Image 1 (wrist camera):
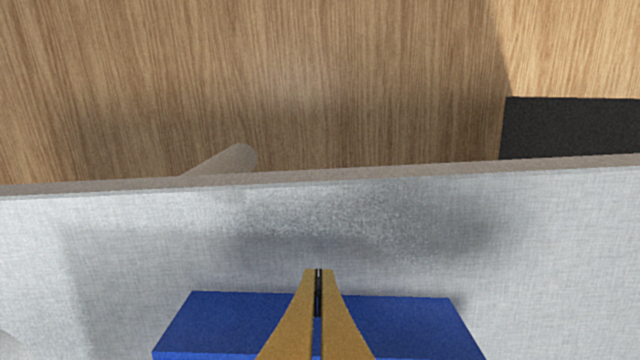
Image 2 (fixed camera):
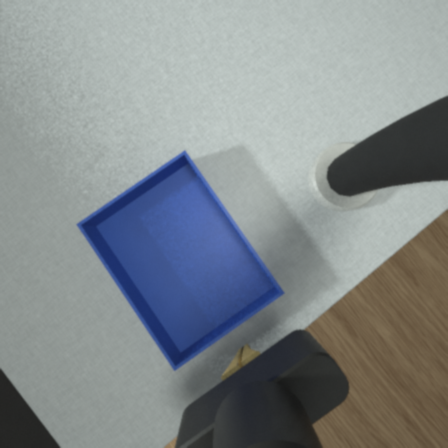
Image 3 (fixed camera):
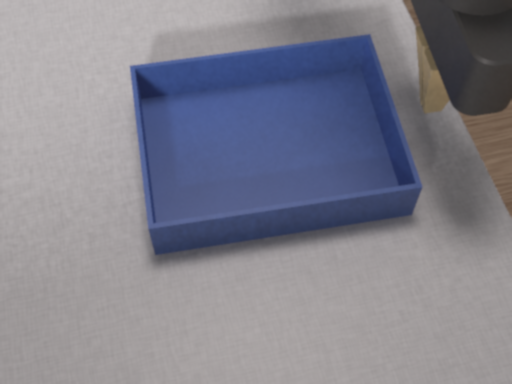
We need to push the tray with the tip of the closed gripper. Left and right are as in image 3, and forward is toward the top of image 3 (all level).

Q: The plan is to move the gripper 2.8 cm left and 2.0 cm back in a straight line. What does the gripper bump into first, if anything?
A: The tray
